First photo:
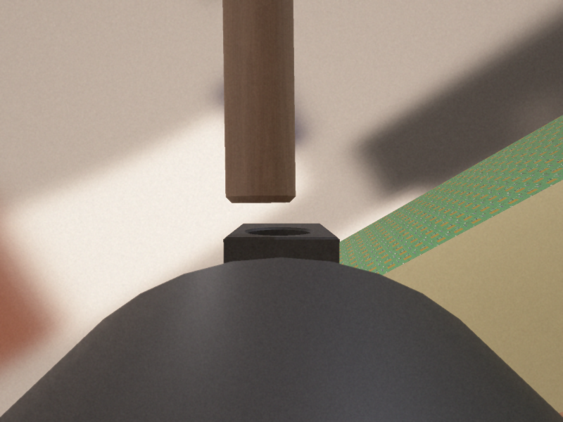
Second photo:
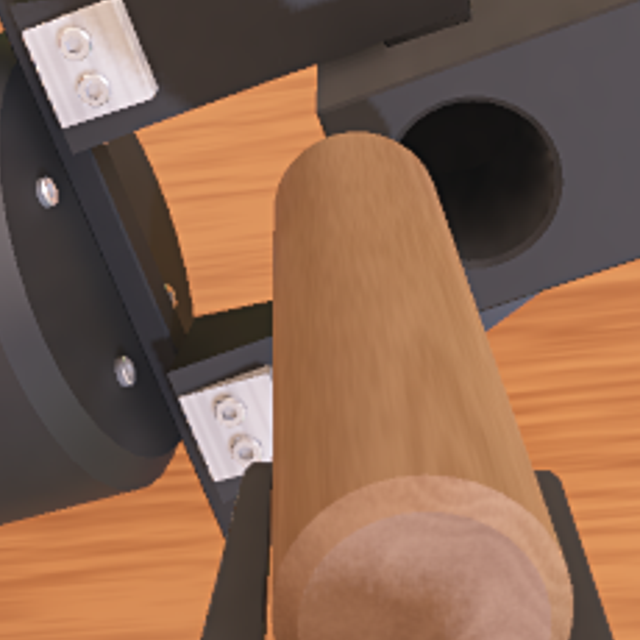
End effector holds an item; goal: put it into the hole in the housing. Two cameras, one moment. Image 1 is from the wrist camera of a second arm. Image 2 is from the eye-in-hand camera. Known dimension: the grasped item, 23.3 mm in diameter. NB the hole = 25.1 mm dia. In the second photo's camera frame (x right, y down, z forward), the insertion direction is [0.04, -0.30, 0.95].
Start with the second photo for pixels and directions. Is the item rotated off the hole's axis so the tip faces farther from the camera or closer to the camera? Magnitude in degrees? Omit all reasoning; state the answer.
farther, 1°
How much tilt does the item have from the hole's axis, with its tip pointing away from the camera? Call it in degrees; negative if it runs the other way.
+1
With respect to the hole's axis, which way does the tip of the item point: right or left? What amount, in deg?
left, 2°
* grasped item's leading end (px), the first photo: [260, 202]
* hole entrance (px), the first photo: [279, 230]
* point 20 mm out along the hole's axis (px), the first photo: [279, 179]
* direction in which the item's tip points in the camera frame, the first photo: [0.01, 1.00, 0.01]
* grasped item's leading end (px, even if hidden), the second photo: [355, 207]
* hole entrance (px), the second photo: [471, 184]
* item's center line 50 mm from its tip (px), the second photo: [375, 332]
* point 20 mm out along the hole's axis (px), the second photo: [483, 226]
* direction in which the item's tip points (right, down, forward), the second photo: [0.00, -0.27, 0.96]
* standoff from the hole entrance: 11.4 mm
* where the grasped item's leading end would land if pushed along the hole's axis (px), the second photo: [354, 184]
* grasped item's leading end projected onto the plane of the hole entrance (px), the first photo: [261, 236]
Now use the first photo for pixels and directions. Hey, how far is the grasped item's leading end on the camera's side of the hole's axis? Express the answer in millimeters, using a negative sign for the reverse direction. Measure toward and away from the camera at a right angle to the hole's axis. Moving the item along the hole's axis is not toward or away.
+16.2
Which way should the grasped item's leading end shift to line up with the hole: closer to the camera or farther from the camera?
farther
